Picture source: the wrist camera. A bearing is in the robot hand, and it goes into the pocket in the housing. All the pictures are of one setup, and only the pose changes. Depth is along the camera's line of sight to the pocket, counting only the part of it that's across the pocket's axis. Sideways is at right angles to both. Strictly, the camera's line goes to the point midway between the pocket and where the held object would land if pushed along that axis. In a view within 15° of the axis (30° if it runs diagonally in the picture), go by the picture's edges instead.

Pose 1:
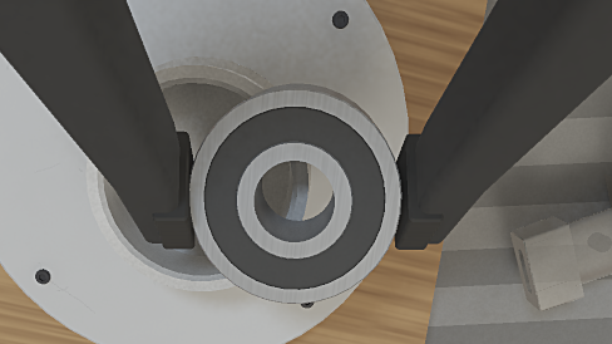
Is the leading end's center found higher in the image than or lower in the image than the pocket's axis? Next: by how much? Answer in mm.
Higher, 0.1 mm
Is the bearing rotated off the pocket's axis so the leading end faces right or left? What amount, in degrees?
Right, 5°
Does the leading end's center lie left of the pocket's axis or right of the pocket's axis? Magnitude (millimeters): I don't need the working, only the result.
Right, 22.9 mm
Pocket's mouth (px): (198, 184)
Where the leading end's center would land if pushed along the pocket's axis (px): (297, 183)
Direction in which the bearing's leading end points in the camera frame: [0.05, -0.39, 0.92]

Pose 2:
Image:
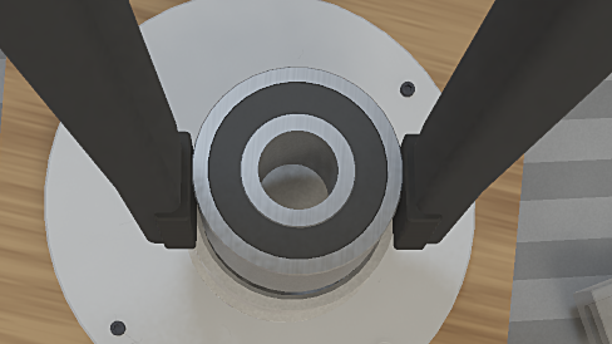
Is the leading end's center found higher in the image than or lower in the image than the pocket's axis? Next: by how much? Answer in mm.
0.0 mm
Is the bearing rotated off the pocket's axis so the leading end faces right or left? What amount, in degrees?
Right, 1°
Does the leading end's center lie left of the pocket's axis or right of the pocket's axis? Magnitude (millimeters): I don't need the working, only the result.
Left, 0.1 mm
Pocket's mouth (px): (291, 203)
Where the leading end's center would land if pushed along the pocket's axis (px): (291, 203)
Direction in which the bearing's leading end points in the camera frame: [-0.04, 0.06, 1.00]

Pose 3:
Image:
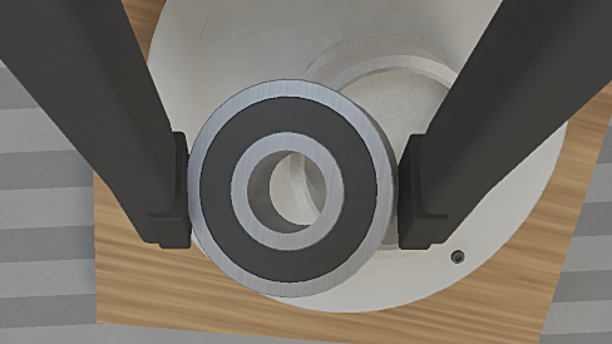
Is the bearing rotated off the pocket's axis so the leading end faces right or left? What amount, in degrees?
Right, 7°
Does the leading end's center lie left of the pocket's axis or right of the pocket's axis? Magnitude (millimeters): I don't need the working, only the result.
Left, 21.4 mm
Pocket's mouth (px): (391, 164)
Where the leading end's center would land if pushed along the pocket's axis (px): (300, 167)
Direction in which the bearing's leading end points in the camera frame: [0.19, -0.26, 0.95]

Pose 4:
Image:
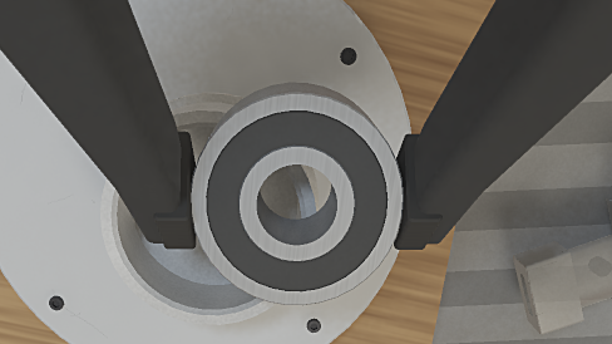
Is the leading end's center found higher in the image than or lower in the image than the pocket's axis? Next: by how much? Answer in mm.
Higher, 9.8 mm
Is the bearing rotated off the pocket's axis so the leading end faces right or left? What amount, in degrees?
Right, 2°
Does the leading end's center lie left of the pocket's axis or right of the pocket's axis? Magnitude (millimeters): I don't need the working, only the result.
Right, 20.2 mm
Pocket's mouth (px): (209, 224)
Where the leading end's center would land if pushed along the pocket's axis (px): (294, 181)
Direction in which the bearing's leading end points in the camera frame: [-0.01, -0.43, 0.90]

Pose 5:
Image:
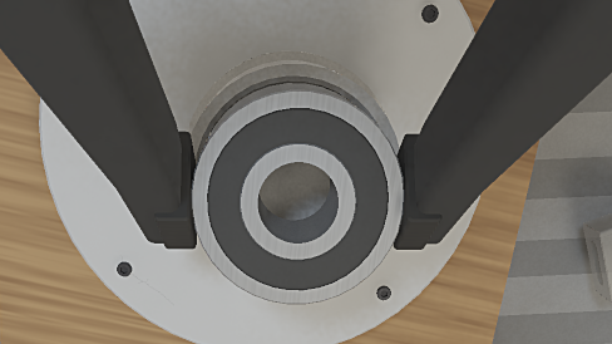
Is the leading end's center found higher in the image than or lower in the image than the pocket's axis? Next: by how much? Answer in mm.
0.0 mm
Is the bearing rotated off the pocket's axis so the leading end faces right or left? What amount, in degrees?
0°
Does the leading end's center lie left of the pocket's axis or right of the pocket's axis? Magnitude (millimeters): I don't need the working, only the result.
0.0 mm
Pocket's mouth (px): (293, 182)
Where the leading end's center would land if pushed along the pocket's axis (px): (293, 182)
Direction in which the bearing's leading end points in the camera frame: [-0.03, -0.41, 0.91]

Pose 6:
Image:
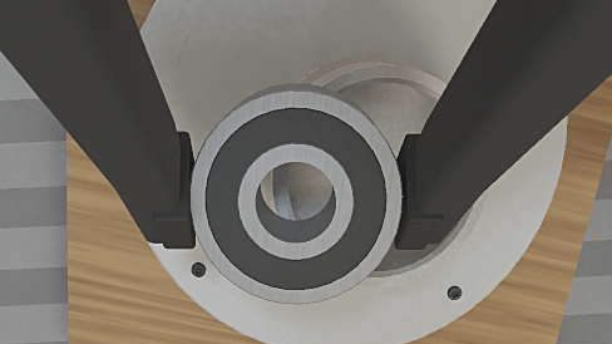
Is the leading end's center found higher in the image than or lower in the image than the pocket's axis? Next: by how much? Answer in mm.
Higher, 0.4 mm
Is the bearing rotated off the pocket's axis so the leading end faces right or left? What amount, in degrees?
Right, 3°
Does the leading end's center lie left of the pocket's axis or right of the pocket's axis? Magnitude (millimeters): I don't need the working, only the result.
Left, 20.1 mm
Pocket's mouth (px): (381, 182)
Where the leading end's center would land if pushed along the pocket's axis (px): (295, 181)
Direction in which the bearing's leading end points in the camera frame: [0.02, -0.40, 0.91]

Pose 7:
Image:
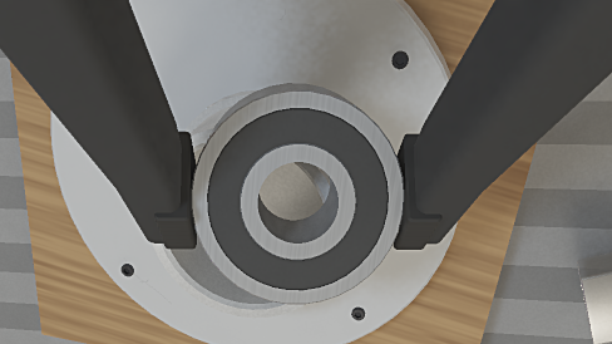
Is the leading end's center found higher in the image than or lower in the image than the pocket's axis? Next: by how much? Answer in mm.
Higher, 15.4 mm
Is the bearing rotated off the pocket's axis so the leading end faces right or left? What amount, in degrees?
Left, 14°
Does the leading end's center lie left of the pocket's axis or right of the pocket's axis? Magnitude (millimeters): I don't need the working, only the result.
Right, 14.7 mm
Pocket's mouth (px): (242, 229)
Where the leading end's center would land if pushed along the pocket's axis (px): (300, 173)
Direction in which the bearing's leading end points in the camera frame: [-0.03, -0.41, 0.91]

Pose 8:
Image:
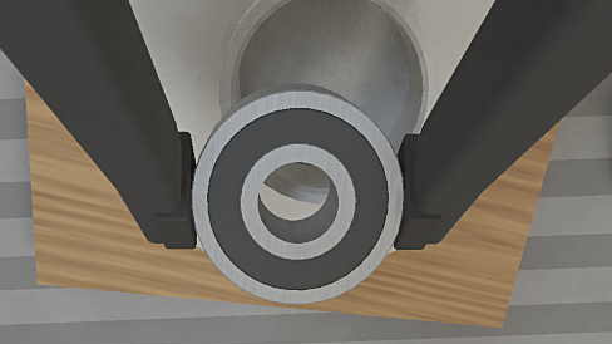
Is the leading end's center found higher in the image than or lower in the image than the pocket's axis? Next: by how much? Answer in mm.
Lower, 16.9 mm
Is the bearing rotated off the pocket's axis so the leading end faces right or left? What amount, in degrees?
Left, 1°
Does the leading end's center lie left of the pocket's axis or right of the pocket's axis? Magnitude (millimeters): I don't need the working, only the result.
Left, 8.4 mm
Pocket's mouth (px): (329, 97)
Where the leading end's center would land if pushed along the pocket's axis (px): (292, 169)
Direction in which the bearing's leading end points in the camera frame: [-0.03, -0.41, 0.91]
